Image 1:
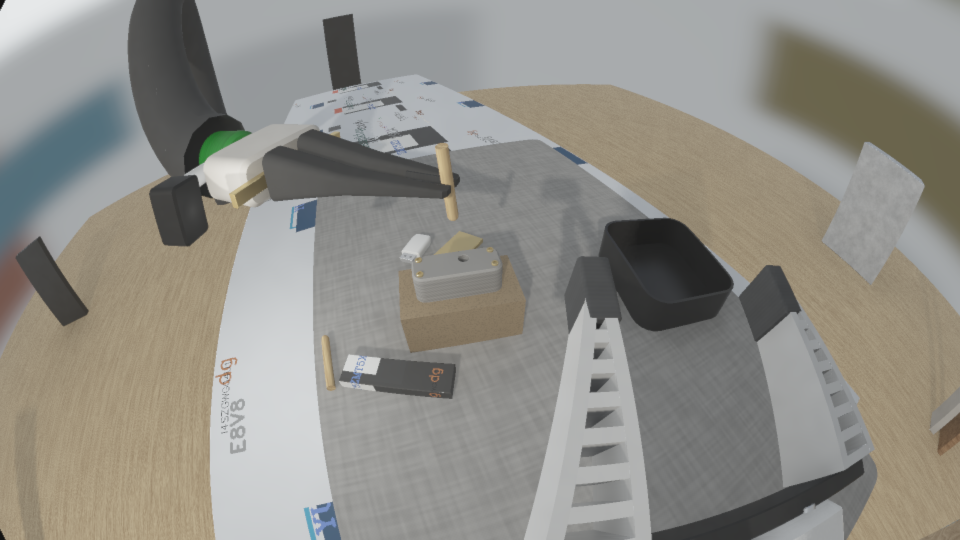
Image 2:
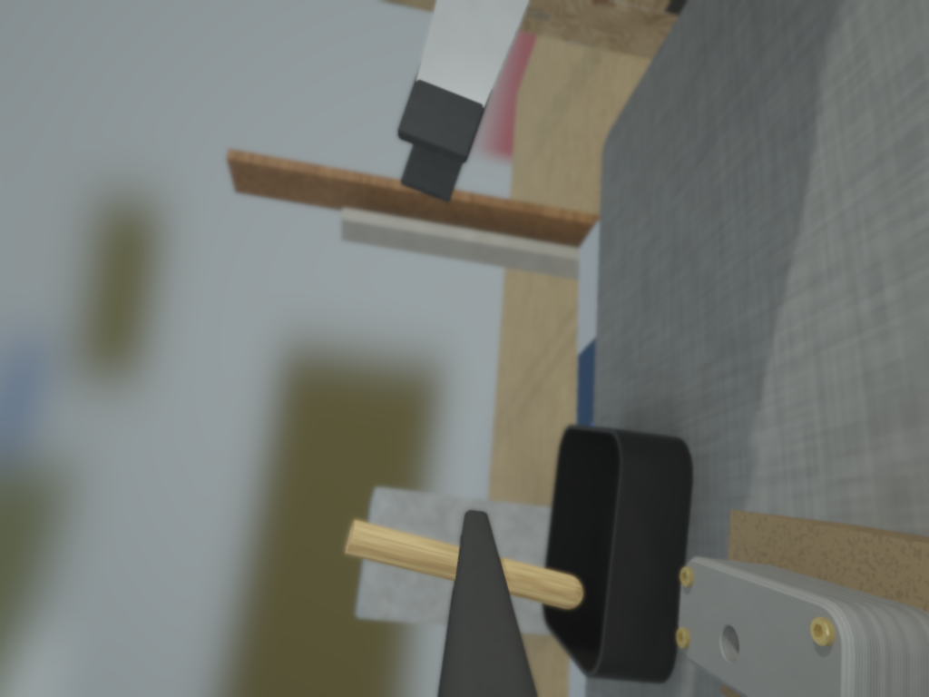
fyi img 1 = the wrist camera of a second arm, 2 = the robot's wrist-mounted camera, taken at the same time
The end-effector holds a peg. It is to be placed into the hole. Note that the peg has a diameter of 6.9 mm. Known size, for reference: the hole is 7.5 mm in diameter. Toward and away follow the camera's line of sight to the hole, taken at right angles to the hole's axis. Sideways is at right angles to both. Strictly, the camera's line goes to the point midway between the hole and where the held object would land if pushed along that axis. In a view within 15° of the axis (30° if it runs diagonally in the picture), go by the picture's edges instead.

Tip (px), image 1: [453, 219]
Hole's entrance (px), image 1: [463, 258]
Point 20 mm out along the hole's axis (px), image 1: [461, 234]
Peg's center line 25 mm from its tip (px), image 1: [448, 186]
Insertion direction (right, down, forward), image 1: [0.02, 0.75, 0.66]
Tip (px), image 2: [581, 595]
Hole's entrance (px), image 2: [729, 643]
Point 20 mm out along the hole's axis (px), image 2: [645, 636]
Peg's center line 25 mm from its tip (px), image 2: [471, 567]
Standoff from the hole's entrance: 37.7 mm
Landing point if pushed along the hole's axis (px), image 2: [744, 611]
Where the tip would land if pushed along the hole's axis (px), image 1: [457, 266]
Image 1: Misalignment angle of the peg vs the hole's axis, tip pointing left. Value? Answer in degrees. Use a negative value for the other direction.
-3
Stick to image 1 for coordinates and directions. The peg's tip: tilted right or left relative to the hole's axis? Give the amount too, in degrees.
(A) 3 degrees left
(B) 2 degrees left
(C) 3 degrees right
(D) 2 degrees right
C
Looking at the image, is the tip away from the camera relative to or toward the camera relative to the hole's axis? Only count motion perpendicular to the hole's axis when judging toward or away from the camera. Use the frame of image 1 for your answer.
Toward
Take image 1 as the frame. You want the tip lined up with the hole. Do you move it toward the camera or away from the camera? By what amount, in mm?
8.7 mm away
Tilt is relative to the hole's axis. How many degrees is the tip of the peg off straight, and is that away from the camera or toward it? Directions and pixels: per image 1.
9°, away from the camera
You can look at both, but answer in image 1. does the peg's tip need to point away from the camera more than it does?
no
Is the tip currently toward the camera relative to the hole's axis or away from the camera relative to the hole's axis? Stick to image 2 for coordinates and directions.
Toward
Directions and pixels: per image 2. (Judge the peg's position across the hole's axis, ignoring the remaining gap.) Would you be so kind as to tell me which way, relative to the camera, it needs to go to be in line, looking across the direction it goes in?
Away from the camera
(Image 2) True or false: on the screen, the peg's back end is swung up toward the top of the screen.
True
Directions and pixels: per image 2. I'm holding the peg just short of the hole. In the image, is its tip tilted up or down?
Down
